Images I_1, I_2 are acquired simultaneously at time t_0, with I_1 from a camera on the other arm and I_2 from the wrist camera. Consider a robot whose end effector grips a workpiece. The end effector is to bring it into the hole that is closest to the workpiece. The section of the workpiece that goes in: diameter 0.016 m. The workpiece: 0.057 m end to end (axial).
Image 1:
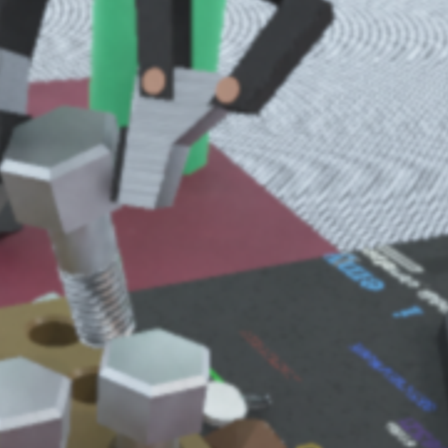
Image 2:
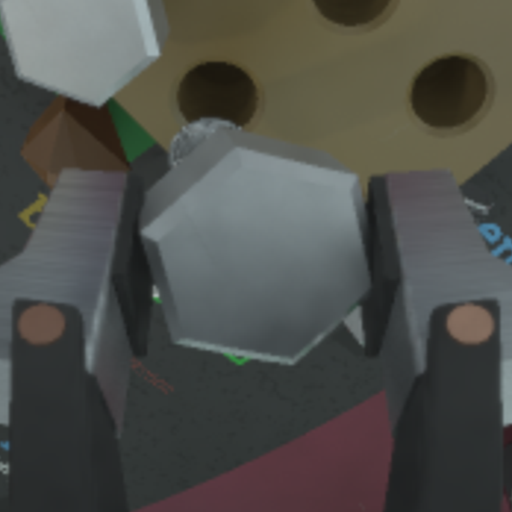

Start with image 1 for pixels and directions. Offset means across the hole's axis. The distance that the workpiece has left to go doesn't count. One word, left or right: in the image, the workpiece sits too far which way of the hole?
right
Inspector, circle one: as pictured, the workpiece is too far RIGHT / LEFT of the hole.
Right
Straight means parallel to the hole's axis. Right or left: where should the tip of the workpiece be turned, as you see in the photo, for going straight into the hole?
left
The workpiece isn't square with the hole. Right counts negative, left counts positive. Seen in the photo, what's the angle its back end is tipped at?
14°
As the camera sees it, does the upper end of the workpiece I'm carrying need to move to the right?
Yes
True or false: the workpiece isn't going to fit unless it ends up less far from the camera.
True
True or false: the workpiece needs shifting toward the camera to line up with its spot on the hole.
True
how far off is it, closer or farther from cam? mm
farther, 4.8 mm
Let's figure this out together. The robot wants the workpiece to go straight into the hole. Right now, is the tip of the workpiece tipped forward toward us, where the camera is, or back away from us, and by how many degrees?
Back away from us, 12 degrees.
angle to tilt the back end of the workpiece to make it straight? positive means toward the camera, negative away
-12°
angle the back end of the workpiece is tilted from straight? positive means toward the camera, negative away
+12°
